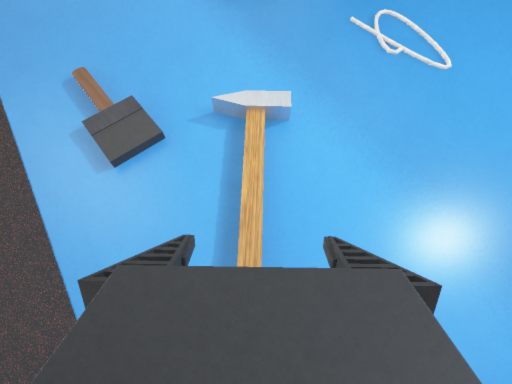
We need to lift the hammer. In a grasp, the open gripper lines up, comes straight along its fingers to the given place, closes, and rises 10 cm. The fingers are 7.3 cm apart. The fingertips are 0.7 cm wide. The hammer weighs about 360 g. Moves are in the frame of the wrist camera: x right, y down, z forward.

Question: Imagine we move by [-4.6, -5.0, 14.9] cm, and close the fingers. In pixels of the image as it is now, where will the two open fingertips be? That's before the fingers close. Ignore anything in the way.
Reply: [181, 170] and [249, 171]

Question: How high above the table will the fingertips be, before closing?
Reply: 0.3 cm

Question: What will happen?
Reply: A finger hits the hammer on the way in.

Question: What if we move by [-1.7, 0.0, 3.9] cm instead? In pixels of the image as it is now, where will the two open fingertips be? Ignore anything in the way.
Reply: [182, 231] and [286, 232]

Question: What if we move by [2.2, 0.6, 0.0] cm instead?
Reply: [233, 250] and [361, 252]
